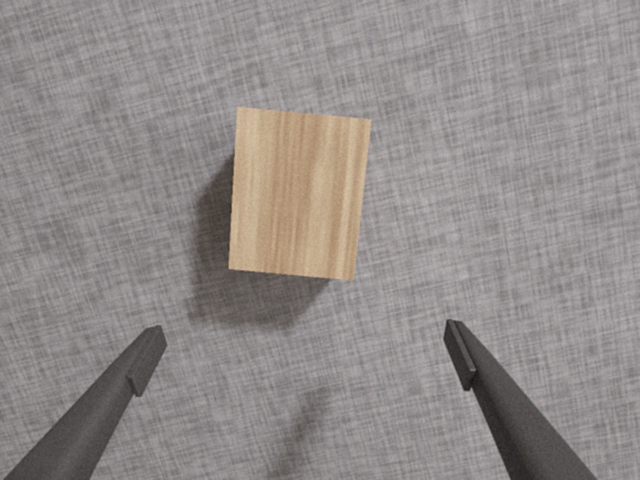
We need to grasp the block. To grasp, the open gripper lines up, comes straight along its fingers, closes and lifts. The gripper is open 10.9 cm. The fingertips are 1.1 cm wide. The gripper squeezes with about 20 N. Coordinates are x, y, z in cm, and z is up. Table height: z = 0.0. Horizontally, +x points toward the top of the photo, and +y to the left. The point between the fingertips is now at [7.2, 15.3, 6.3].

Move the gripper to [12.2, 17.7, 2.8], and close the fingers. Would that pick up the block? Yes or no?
Yes

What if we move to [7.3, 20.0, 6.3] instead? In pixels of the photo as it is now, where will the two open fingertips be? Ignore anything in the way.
[45, 332] and [321, 326]

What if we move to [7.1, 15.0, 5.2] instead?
[184, 325] and [442, 319]

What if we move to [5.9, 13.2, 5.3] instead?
[225, 354] and [483, 349]

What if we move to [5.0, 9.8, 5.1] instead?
[305, 371] and [558, 366]

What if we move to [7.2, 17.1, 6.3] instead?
[118, 334] and [396, 328]

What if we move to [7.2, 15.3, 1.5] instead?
[205, 296] and [414, 291]
